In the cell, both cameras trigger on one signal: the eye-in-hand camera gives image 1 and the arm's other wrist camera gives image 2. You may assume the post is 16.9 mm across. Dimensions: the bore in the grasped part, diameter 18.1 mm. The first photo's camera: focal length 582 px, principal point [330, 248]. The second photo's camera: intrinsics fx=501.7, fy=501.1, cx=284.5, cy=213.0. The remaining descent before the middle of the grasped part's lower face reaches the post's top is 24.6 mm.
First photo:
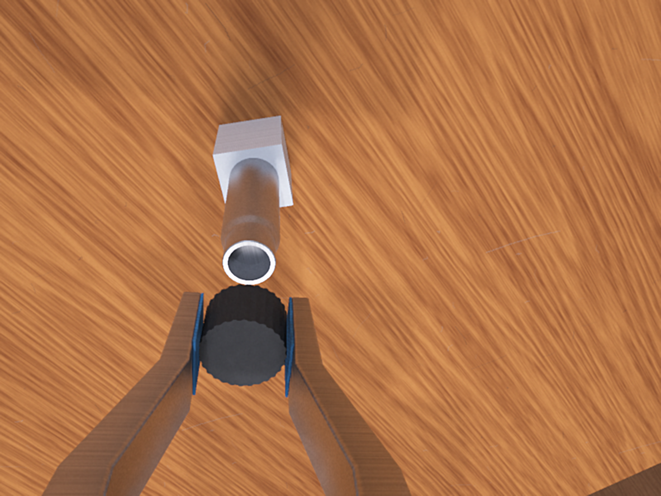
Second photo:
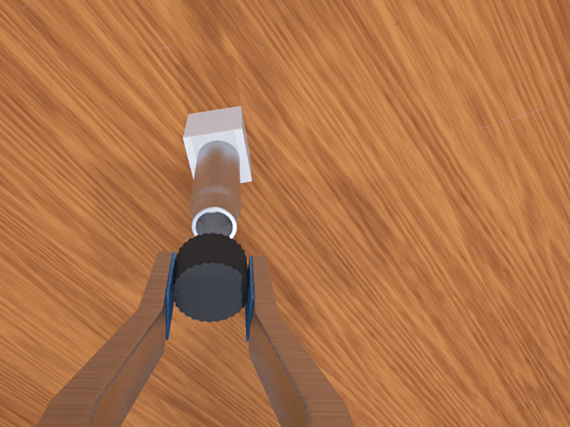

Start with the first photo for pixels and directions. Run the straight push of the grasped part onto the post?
No. Shift the grasped part 2 mm toward the camera. Then guide it straight on.

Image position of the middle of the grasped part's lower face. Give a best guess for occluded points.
[246, 316]

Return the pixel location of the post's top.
[249, 263]

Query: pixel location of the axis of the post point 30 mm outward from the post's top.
[245, 324]

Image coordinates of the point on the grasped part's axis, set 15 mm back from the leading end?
[242, 352]

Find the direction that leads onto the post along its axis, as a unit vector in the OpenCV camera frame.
[-0.08, -0.53, 0.84]

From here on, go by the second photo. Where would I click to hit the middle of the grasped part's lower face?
[211, 262]

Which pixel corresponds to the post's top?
[214, 227]

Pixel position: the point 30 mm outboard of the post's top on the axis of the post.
[211, 276]

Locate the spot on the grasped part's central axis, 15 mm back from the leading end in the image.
[211, 292]

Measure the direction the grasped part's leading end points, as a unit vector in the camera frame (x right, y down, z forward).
[-0.12, -0.51, 0.85]

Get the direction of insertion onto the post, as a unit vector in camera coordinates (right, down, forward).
[-0.09, -0.50, 0.86]

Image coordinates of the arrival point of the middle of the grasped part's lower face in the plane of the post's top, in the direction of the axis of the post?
[214, 223]

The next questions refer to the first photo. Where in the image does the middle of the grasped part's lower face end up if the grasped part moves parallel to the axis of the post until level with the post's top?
[249, 268]

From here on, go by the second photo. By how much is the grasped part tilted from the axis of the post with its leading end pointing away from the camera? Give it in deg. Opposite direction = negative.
-1

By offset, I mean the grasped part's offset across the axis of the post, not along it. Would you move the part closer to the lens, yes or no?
No

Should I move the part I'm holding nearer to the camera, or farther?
I should move it farther.
